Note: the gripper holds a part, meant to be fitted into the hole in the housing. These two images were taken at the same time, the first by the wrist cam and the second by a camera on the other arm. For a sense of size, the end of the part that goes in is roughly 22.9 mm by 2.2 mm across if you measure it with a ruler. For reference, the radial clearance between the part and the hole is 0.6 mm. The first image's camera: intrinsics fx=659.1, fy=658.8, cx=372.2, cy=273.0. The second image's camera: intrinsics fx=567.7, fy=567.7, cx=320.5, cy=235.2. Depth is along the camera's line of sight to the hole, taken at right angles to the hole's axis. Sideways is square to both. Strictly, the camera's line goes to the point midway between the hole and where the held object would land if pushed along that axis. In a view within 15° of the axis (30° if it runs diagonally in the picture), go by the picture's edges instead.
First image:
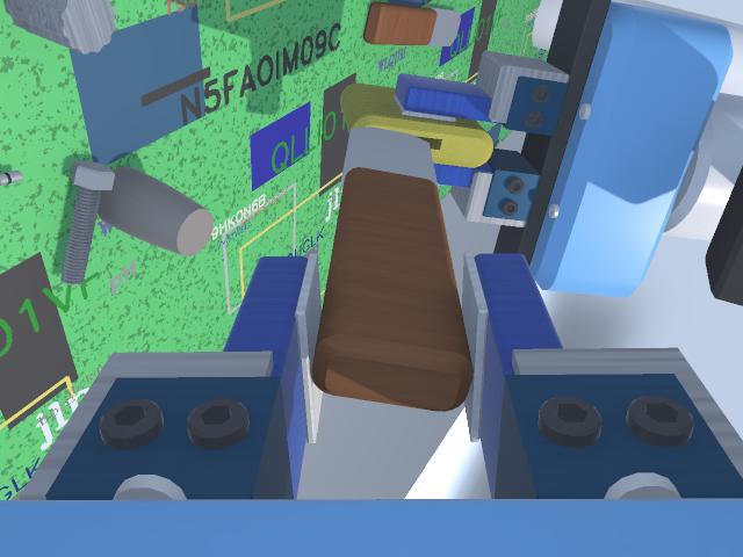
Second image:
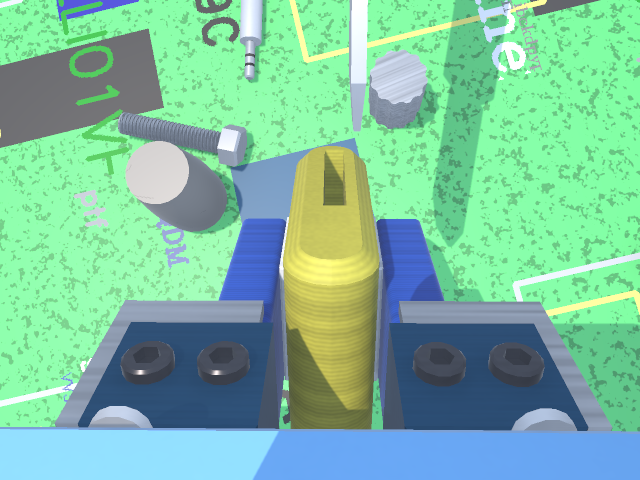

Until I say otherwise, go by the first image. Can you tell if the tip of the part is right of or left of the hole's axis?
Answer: Left
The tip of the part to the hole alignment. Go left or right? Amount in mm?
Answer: 3 mm right
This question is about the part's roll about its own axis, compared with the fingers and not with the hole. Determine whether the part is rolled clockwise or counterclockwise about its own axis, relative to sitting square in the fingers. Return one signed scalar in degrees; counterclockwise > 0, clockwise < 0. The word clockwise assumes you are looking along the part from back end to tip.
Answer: -12
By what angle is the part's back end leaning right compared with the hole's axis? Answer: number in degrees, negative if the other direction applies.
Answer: -6
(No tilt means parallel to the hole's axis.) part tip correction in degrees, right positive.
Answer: -6
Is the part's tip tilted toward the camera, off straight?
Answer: No.
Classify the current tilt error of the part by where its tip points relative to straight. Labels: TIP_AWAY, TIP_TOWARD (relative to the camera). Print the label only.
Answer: TIP_AWAY
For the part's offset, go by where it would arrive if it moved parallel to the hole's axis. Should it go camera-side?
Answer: No.
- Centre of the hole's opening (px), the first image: [403, 140]
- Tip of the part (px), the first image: [389, 131]
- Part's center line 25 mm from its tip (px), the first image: [389, 157]
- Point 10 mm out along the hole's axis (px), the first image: [409, 150]
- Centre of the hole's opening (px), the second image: [334, 174]
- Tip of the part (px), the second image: [355, 125]
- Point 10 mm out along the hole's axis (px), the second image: [334, 115]
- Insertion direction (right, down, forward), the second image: [0.01, 0.88, 0.47]
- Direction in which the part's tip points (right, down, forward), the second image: [0.01, 0.94, 0.35]
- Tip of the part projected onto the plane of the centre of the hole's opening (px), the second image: [355, 161]
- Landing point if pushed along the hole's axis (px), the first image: [386, 125]
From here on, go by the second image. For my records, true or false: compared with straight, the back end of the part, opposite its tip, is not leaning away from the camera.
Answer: False
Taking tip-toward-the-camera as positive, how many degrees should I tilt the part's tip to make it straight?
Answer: -8 degrees
